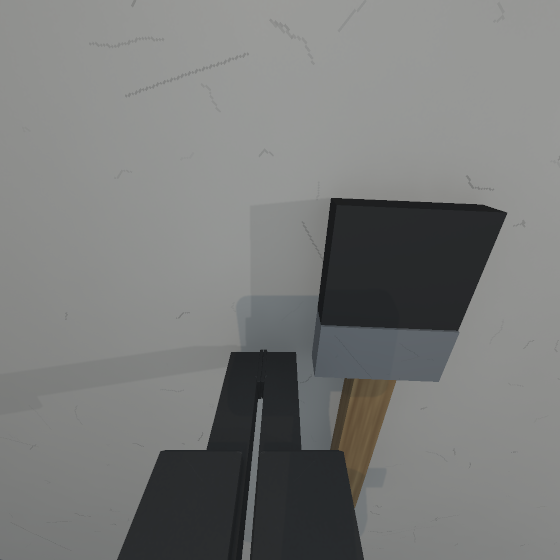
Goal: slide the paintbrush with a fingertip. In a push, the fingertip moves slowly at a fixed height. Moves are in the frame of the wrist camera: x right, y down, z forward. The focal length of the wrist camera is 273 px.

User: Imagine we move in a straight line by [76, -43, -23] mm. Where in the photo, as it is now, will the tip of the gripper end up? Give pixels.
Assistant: [475, 254]

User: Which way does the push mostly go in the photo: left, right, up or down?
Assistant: right

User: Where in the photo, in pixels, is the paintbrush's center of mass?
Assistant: [372, 366]

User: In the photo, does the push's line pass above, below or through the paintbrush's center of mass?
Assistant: Above it

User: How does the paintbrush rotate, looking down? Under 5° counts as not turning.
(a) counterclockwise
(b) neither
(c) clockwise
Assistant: c

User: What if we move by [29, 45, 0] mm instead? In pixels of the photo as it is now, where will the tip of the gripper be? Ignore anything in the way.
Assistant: [330, 460]

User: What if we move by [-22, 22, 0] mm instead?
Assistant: [212, 407]
